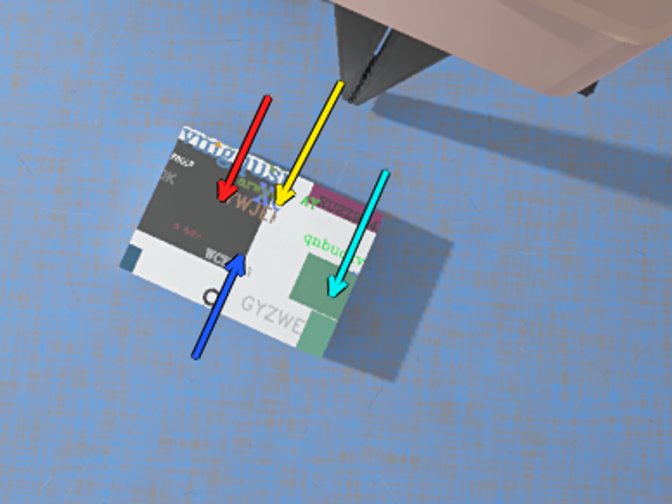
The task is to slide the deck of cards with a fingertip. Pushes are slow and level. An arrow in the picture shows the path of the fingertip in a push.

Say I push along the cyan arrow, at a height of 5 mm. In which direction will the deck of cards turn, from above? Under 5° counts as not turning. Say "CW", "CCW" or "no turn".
CW

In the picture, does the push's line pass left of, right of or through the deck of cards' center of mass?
Right of it

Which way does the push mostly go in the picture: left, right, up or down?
down

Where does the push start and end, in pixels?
From [385, 172] to [332, 293]
